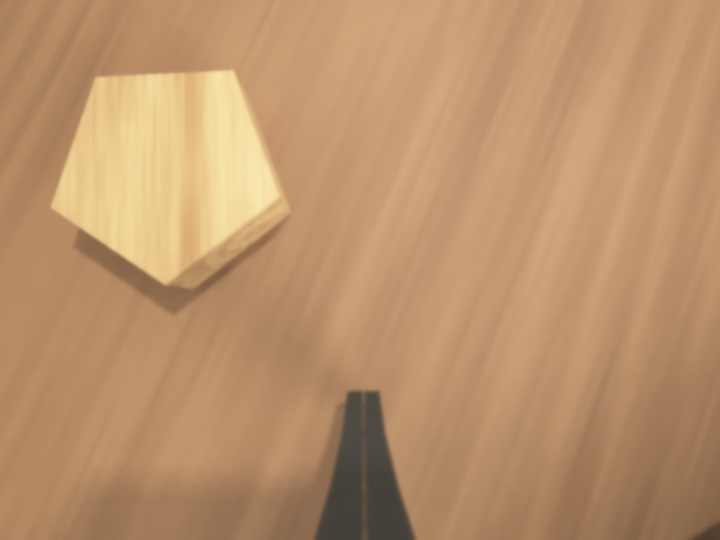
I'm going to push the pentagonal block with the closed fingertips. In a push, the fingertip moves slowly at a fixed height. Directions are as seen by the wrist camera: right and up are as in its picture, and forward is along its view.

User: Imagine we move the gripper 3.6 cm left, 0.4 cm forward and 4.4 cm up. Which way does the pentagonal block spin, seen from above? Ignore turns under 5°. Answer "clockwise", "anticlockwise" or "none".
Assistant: none

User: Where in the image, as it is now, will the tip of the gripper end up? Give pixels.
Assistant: (196, 200)

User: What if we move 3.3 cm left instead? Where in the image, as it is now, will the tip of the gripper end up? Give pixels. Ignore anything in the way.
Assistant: (202, 406)

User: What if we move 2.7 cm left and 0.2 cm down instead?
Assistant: (233, 417)
